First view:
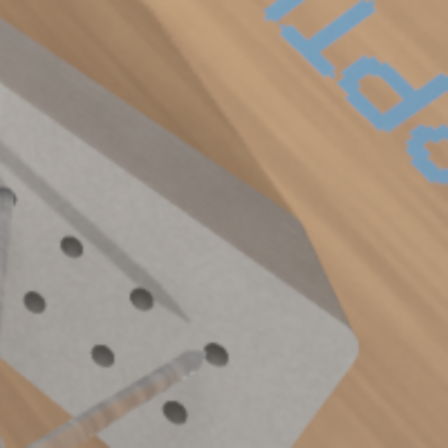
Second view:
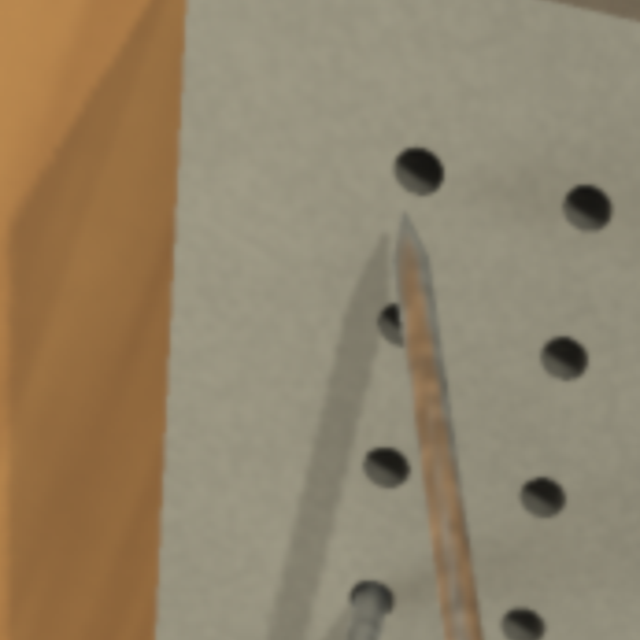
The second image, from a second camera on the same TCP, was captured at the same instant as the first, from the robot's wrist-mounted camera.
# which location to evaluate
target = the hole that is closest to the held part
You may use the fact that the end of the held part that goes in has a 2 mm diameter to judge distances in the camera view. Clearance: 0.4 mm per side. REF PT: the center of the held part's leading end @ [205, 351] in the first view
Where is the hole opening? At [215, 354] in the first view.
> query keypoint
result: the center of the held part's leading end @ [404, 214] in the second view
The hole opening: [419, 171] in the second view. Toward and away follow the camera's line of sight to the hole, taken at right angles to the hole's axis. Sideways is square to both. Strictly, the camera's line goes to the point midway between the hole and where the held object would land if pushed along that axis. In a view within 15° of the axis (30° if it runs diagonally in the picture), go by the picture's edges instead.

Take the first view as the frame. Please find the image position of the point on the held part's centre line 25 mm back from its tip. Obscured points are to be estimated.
[84, 426]
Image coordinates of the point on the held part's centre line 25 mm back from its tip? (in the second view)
[461, 619]
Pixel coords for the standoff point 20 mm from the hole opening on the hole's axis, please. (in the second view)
[374, 328]
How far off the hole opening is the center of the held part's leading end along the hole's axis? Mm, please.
2 mm
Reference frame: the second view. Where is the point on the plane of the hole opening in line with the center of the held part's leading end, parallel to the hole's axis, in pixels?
[408, 199]
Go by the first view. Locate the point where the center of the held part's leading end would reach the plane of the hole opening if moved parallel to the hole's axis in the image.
[203, 341]
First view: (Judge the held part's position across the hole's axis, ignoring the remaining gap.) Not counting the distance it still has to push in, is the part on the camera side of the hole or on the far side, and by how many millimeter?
On the camera side, 1 mm.
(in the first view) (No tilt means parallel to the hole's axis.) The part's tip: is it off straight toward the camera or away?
Away, by 9°.
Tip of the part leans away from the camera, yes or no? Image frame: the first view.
Yes
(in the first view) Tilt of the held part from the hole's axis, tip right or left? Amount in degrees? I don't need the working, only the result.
Right, 33°
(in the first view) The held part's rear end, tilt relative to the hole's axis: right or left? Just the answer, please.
Left
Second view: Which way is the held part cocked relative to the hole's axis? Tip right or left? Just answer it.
Left
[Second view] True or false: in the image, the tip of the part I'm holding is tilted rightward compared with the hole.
False
